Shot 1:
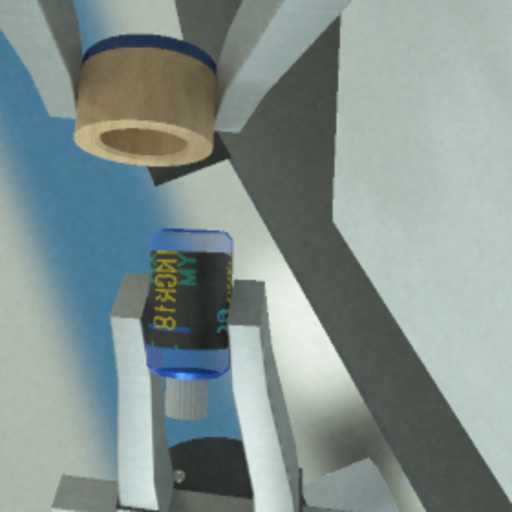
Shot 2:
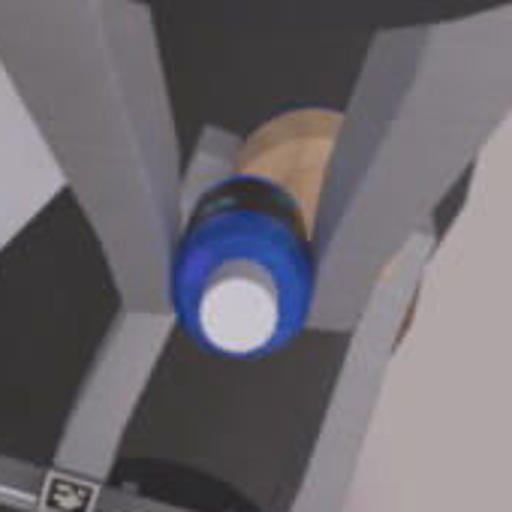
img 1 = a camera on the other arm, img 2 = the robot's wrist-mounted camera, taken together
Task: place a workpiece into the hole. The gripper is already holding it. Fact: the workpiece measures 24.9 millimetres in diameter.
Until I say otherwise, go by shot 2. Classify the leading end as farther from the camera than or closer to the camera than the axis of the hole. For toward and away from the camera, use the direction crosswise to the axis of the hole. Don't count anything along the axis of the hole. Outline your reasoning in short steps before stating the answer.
Shot 2: leading end at (247, 233), hole at (314, 229)
Shot 1: leading end at (192, 231), hole at (143, 145)
Let g be the gap along the axis, d the offset away from shot 2's camera, and s the offset to the right in shot 2
s ≈ -14.8 mm
In shot 2 it looks 0.1 mm out along the axis: 0.38 g + 0.92 d + 0.07 s = 0.1
In shot 1 it looks 24.3 mm out along the axis: 0.95 g - 0.3 d + 0.11 s = 24.3
Solving: g = 24.5 mm, d = -8.9 mm
Answer: Closer
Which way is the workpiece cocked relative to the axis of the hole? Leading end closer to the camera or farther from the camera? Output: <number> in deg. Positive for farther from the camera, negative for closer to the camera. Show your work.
If it were straight, the workpiece would be seen about 22° from end-on
It's seen about 14° from end-on
Its tail end leans 22 - 14 = 8° closer to the camera, so its leading end points farther from the camera
Answer: 8
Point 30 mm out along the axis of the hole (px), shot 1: (135, 242)
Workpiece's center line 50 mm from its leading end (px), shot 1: (186, 400)
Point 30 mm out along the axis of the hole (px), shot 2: (317, 284)
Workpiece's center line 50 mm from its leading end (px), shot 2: (239, 308)
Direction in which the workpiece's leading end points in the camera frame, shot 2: [-0.01, -0.46, 0.89]
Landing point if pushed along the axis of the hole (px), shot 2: (250, 191)
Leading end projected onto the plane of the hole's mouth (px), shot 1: (197, 153)
